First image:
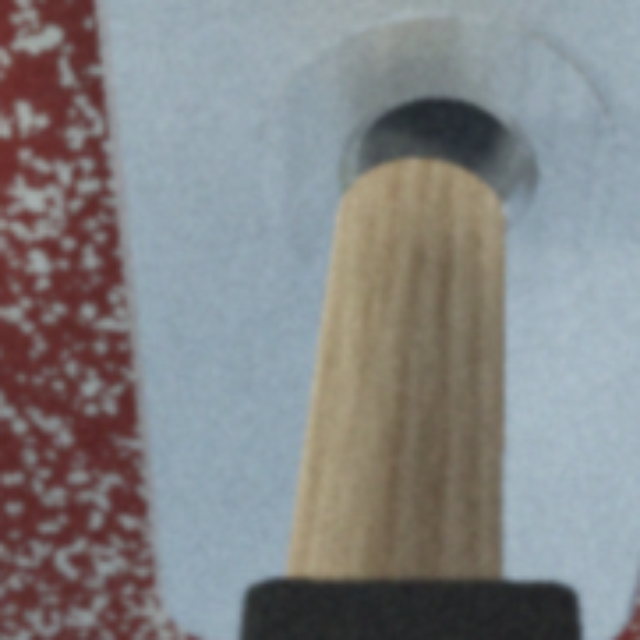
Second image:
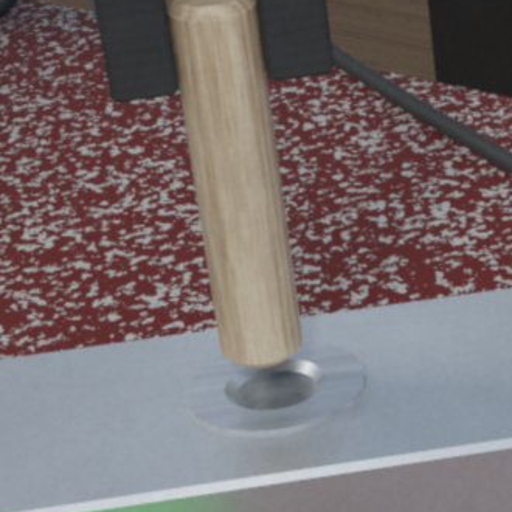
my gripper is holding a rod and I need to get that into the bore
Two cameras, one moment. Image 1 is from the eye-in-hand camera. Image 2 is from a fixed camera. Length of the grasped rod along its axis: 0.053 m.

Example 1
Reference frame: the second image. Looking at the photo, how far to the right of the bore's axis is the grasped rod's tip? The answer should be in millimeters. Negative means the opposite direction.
-1
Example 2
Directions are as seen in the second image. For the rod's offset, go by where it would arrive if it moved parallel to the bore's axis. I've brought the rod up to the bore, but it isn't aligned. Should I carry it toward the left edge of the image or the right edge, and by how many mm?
The right edge, 1 mm
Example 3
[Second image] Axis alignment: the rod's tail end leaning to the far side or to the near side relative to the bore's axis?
Near side
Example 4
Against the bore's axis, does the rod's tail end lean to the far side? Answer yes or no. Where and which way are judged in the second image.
No
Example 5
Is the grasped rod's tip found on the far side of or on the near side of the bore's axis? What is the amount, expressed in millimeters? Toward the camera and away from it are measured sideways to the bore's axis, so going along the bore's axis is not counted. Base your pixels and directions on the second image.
Near side, 1 mm
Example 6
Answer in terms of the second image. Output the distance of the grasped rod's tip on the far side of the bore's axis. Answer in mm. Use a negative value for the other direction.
-1
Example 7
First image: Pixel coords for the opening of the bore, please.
(438, 177)
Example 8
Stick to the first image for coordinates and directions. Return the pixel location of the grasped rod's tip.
(422, 216)
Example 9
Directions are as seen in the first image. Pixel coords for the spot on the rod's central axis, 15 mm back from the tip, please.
(410, 369)
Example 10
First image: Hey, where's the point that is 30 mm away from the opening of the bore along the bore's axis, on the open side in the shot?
(440, 496)
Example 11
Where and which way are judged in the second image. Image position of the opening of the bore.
(275, 384)
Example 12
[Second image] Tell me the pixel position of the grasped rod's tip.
(263, 352)
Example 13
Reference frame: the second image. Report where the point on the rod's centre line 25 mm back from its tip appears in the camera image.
(239, 191)
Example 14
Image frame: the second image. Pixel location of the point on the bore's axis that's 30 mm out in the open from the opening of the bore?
(246, 188)
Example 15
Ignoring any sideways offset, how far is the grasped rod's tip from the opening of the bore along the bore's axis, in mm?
6 mm
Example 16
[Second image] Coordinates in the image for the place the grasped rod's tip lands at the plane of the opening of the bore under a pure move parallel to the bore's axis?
(268, 389)
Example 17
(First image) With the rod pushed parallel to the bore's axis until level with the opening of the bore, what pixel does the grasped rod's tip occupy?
(422, 165)
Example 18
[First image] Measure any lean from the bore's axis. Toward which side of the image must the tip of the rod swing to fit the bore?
Left
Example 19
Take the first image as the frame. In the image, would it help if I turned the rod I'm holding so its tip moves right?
No
